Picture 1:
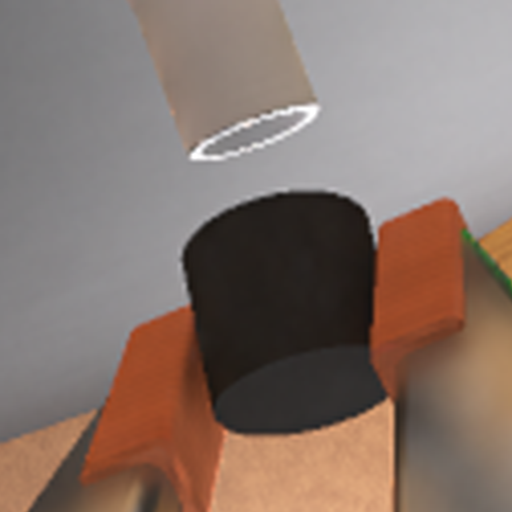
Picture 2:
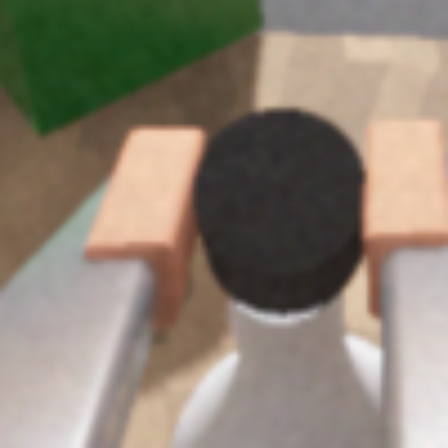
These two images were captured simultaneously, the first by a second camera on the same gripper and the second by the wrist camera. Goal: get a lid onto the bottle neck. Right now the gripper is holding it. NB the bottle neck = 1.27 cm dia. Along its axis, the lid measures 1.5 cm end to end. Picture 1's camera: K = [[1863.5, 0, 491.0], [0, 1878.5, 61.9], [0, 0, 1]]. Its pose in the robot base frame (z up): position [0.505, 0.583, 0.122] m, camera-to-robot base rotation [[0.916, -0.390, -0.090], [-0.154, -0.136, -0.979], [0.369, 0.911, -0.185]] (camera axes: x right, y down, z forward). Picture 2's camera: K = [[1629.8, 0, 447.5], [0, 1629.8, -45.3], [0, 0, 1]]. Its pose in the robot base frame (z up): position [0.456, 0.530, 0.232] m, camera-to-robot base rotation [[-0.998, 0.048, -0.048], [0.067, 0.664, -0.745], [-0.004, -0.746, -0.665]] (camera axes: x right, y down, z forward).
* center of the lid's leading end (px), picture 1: (275, 238)
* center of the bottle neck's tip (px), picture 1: (254, 134)
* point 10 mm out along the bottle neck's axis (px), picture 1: (293, 237)
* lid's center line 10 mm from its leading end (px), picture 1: (299, 341)
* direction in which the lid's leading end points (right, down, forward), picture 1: [-0.26, -0.82, 0.51]
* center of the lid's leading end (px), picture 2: (285, 237)
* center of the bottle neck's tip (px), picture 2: (284, 275)
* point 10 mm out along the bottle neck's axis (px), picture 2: (277, 216)
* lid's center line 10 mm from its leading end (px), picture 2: (282, 205)
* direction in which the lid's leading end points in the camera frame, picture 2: [-0.05, 0.47, 0.88]
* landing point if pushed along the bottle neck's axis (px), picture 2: (292, 296)
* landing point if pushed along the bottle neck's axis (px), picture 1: (236, 134)

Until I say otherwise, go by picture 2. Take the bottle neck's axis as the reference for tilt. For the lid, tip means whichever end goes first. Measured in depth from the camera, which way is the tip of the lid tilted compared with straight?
Away from the camera

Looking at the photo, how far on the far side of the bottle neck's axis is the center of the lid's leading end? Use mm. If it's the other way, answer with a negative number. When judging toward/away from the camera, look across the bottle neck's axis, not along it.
-3

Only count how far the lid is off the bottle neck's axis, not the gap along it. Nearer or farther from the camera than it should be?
nearer

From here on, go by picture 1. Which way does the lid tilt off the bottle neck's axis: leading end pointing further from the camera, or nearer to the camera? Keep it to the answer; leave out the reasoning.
further

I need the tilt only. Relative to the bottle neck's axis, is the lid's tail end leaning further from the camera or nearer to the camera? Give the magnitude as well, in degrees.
20 degrees nearer
